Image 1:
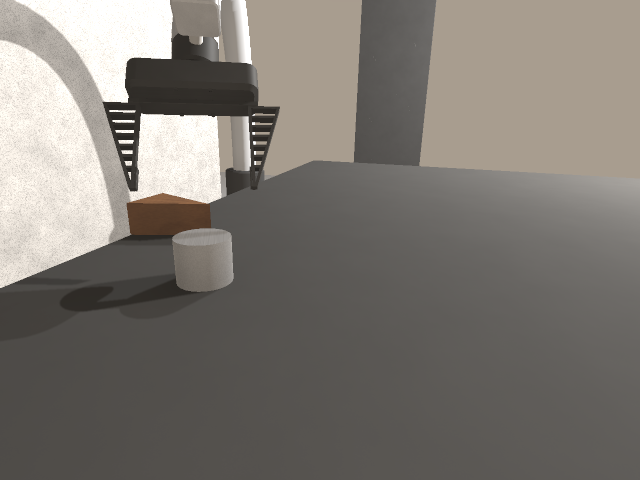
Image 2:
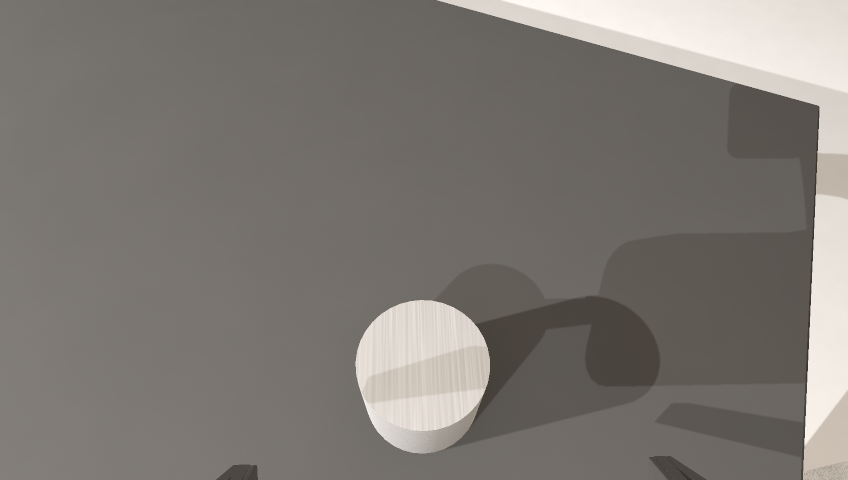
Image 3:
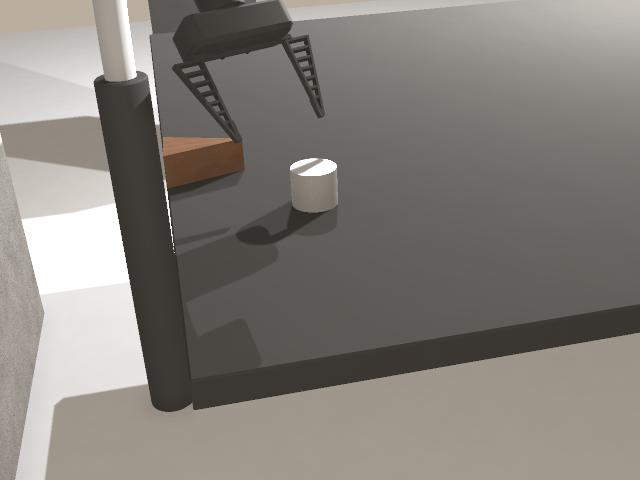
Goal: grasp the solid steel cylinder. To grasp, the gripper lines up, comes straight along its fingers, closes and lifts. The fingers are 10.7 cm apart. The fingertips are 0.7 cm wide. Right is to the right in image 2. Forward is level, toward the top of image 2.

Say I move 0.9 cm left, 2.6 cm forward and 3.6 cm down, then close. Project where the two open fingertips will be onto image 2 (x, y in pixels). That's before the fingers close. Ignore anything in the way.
(273, 410) and (567, 405)

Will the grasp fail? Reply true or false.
true
